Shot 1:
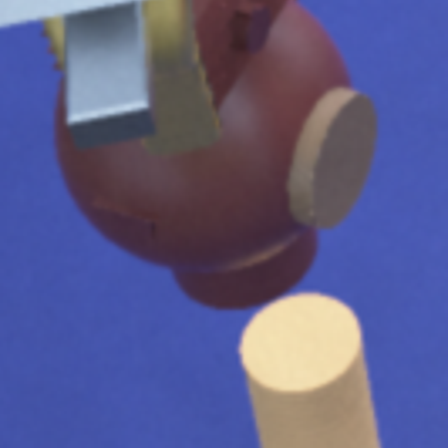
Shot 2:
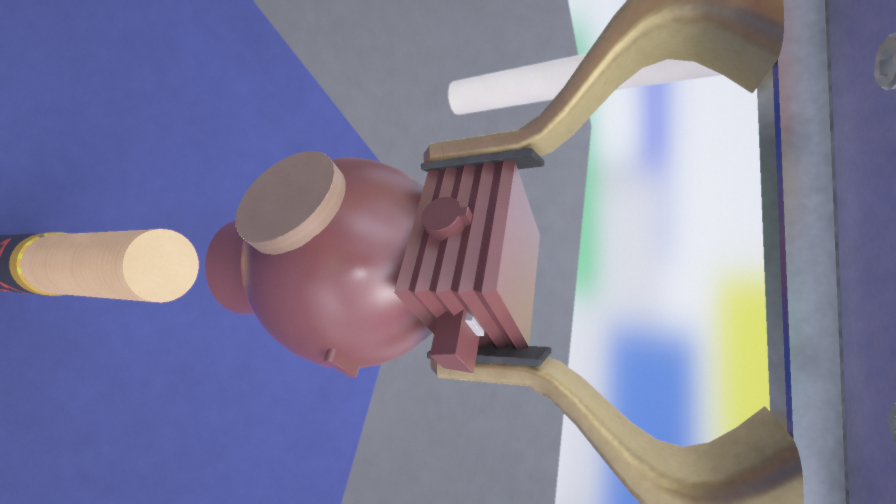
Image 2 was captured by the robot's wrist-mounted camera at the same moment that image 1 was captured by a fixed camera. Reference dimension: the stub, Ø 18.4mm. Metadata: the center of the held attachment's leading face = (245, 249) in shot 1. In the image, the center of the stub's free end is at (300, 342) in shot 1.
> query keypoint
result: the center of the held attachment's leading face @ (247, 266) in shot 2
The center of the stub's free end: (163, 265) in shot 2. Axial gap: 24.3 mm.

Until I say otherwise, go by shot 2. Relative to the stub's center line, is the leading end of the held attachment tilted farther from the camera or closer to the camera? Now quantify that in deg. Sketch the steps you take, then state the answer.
If it were straight, the held attachment would be seen about 38° from end-on
It's seen about 41° from end-on
Its rear end leans 41 - 38 = 3° farther from the camera, so its leading end points closer to the camera
=> Closer, 3°
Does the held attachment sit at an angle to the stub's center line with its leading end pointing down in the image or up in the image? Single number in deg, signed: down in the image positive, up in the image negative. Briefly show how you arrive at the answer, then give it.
Leading end at (247, 266)
50 mm back along its center line: (438, 260)
If it were straight, that would be at (432, 269)
The difference has a component of 9.7 px up in the image
At about 5.36 px/mm, that's 9.7 / 5.36 = 1.8 mm
Its rear end leans asin(1.8 / 50) = 2° that way, so its leading end points down in the image
=> +2
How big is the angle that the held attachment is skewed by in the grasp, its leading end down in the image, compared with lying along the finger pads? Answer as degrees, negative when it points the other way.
0
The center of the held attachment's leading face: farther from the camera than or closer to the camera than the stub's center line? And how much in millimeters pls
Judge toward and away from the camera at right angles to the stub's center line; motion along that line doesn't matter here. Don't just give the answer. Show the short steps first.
Shot 2: leading end at (247, 266), stub at (163, 265)
Shot 1: leading end at (245, 249), stub at (300, 342)
Let g be the gap along the axis, d the offset away from shot 2's camera, and s the offset downward in shot 2
s ≈ -0.1 mm
In shot 2 it looks 16.8 mm out along the axis: 0.5 g + 0.87 d = 16.8
In shot 1 it looks -5.5 mm across the axis (right is positive): -0.99 d + 0.11 s = -5.5
Solving: g = 24.0 mm, d = 5.5 mm
=> Farther, 5.5 mm
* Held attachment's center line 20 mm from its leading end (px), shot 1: (220, 167)
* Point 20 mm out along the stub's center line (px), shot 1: (284, 261)
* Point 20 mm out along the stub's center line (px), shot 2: (214, 266)
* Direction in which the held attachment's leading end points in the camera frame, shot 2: [-0.91, 0.03, 0.41]
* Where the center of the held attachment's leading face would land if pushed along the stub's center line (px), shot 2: (184, 265)
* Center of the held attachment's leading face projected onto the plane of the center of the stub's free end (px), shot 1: (265, 347)
